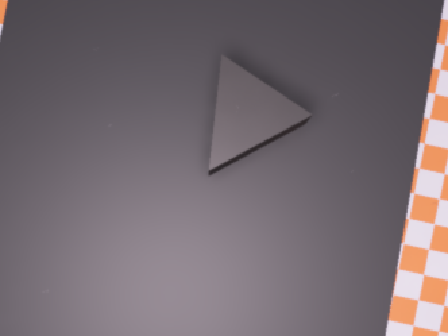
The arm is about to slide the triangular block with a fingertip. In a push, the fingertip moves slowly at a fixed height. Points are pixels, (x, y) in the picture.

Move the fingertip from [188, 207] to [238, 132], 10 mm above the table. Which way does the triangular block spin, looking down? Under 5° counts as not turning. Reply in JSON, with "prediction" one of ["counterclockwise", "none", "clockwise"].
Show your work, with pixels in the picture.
In the picture, it goes mostly up.
The center of mass is at [246, 118].
The push's line passes through the center of mass.
Pushing up, through the center of mass, slides it with almost no turn.
Answer: {"prediction": "none"}
